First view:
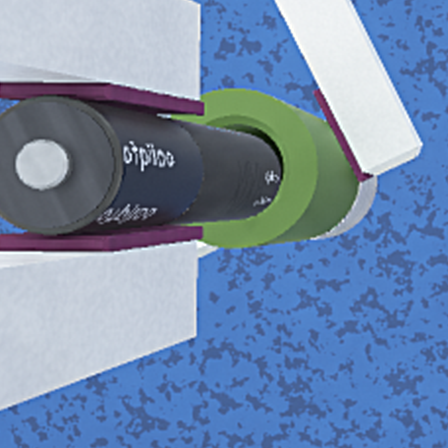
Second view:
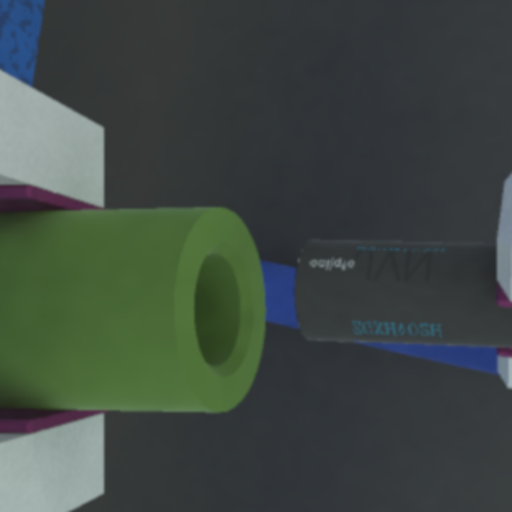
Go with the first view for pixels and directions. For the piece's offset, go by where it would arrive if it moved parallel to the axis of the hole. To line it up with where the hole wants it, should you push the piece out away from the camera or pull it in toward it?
Push out
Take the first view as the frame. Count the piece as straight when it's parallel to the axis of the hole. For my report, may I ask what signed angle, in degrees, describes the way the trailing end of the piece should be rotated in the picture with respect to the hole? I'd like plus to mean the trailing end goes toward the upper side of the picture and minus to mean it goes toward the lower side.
+1.5°
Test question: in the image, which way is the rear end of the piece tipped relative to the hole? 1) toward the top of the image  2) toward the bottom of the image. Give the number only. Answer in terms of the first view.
2
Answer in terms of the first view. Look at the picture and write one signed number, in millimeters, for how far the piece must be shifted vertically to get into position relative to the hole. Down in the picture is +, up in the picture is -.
-1 mm
